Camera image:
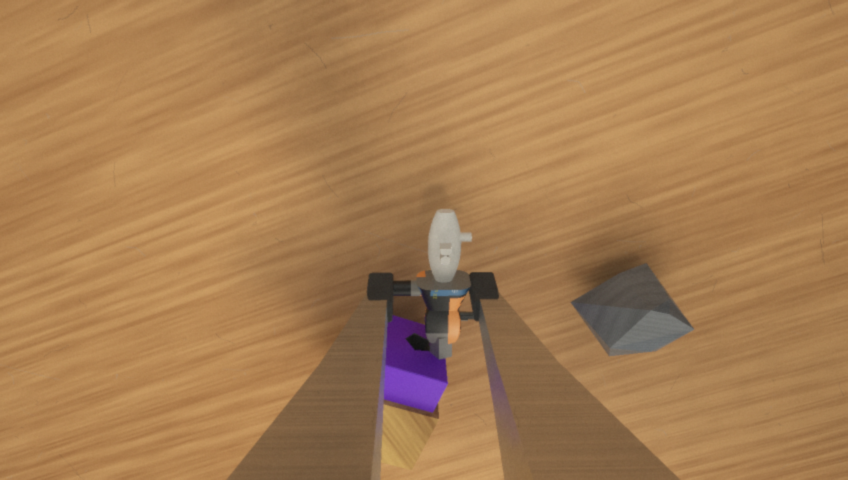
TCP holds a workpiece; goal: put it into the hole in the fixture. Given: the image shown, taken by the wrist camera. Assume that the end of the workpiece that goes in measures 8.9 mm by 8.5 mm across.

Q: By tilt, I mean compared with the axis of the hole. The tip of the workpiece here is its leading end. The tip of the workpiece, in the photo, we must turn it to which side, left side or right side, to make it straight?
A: left
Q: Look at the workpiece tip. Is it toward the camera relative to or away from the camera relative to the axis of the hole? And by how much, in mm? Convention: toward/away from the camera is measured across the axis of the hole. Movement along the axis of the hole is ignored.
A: toward, 1.3 mm
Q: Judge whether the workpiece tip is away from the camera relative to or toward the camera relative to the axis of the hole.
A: toward
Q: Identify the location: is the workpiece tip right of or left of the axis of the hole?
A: right
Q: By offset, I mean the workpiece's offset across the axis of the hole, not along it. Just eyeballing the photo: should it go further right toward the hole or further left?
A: It should go further left.
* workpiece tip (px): (441, 352)
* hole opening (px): (418, 342)
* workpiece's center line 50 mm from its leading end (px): (444, 241)
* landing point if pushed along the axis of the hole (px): (440, 355)
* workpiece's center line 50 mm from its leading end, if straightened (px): (493, 250)
